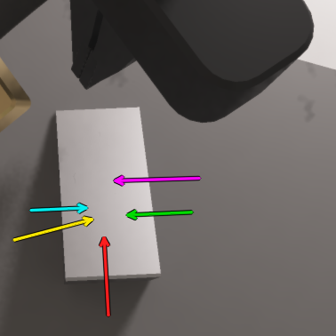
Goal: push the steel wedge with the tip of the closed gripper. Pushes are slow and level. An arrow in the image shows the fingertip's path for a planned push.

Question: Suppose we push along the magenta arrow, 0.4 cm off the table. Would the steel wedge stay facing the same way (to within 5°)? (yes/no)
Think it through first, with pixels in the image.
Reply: The push goes from [199, 178] to [115, 180].
In the image, it goes mostly left.
The center of mass is at [105, 216].
The push's line passes above the center of mass.
Pushing left, above the center of mass, turns it counterclockwise.
Answer: no
